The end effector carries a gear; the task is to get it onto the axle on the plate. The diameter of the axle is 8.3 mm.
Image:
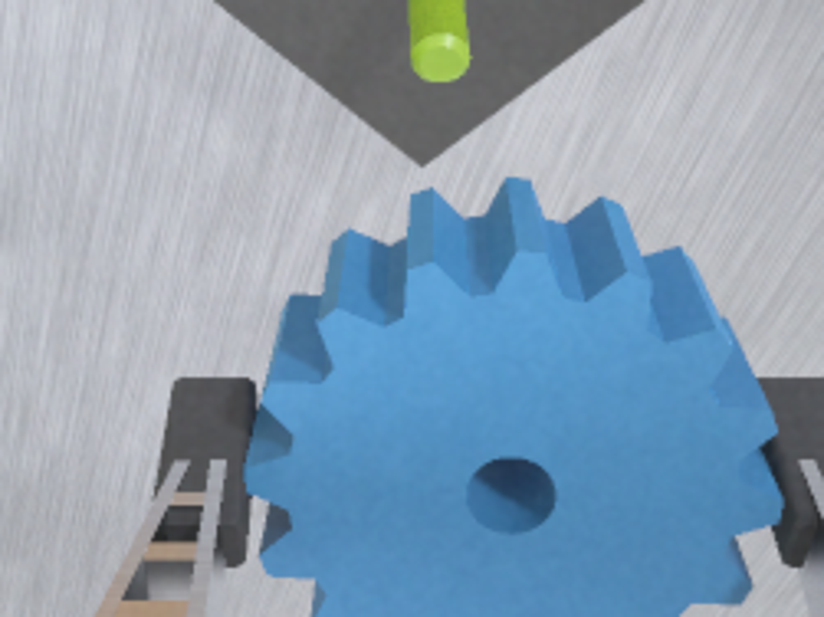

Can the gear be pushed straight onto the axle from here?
No. Tilt the gear's rear end 18° further from the camera, pivoting on its leading end. Shift the gear 3 mm to the left and 9 mm nearer to the camera. Then push it straight on.
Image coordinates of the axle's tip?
[441, 63]
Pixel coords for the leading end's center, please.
[500, 395]
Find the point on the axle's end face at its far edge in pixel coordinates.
[443, 80]
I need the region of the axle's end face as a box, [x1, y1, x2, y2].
[420, 46, 461, 80]
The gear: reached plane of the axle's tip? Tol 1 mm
no
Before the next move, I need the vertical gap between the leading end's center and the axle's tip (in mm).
52
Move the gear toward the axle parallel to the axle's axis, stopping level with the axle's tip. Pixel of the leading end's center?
[469, 111]
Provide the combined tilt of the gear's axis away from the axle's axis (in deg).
18
